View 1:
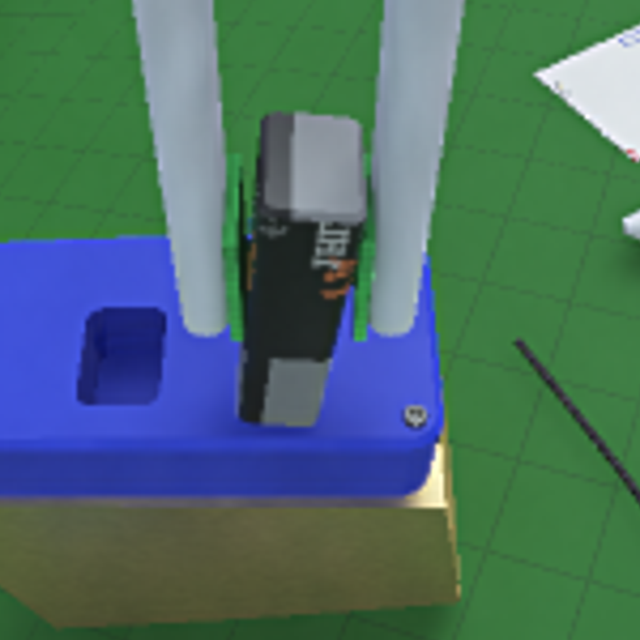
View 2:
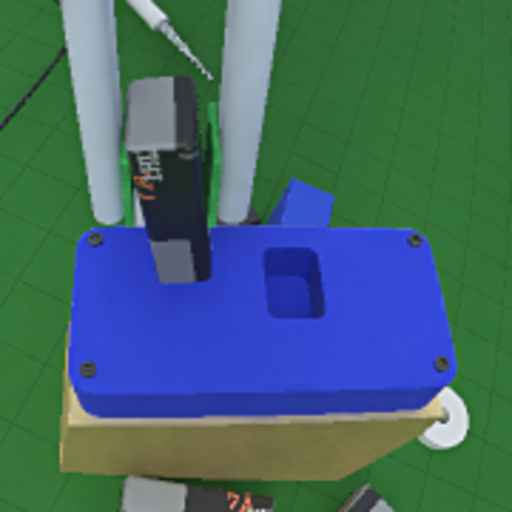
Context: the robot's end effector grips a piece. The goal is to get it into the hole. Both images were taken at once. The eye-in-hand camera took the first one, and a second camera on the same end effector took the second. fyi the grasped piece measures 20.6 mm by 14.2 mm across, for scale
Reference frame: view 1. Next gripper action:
Tilt the piece's tail end 6° left, pivoting on its leading end. Shift the piece 27.1 mm left and 12.8 mm farther from the camera. Then slide it straight in.
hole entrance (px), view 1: (121, 355)
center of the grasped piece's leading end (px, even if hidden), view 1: (277, 377)
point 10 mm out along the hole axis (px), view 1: (113, 323)
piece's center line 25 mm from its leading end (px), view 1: (292, 288)
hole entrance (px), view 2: (293, 282)
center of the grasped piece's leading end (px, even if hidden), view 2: (184, 250)
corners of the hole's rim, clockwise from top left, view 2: (261, 247), (317, 247), (327, 318), (268, 319)
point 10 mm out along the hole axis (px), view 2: (300, 262)
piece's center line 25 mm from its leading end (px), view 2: (175, 192)
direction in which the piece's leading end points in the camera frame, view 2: [0.11, 0.45, 0.88]
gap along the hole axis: 3.7 mm
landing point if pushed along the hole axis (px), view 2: (184, 258)
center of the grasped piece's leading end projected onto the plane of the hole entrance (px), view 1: (277, 388)
